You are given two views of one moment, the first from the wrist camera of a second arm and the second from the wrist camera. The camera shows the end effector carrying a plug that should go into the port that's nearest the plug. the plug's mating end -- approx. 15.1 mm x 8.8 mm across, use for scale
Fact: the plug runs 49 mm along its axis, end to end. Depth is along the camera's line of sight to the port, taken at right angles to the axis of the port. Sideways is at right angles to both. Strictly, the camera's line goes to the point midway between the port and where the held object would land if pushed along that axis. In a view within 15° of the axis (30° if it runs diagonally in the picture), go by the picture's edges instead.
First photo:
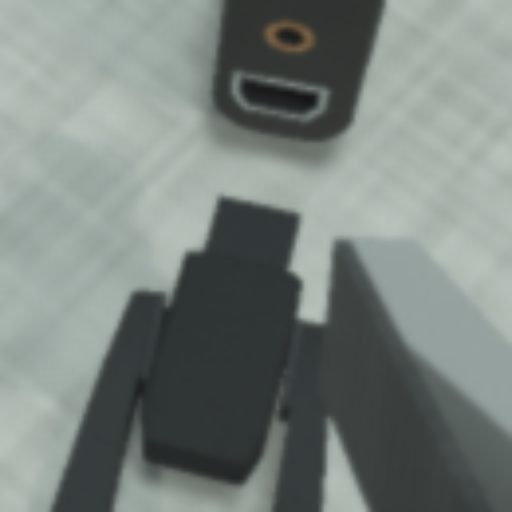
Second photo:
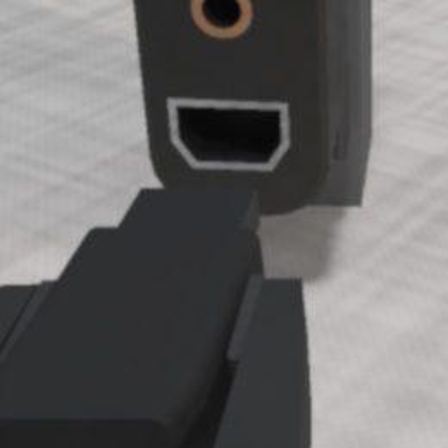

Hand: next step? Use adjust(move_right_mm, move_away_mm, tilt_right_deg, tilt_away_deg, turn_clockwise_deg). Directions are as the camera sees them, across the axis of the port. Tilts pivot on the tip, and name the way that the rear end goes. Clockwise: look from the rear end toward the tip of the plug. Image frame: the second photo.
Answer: adjust(-0.6, 0.8, 3, -1, 3)

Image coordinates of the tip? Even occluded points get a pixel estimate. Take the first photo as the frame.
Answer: [259, 215]

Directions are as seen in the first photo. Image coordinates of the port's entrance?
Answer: [278, 97]

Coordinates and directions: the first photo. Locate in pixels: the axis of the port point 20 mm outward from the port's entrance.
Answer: [260, 186]

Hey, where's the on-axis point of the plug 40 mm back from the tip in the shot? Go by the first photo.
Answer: [206, 414]

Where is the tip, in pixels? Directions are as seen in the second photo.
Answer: [203, 216]

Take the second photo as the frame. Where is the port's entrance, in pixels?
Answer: [230, 135]

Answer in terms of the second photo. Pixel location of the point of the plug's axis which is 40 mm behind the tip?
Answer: [112, 401]

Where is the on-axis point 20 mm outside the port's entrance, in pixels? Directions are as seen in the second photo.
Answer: [206, 197]

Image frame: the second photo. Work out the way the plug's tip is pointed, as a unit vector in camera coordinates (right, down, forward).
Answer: [0.00, -0.50, 0.86]

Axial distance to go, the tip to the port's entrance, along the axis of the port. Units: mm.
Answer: 26.5 mm

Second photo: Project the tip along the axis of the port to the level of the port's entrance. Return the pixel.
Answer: [235, 132]

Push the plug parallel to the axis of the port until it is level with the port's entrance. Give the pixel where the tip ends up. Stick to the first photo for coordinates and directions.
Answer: [282, 97]

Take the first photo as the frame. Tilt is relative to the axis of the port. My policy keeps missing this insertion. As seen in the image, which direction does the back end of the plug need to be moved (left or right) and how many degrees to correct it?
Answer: Right, 3.1 degrees

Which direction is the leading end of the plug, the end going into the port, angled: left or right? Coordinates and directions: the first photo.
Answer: right
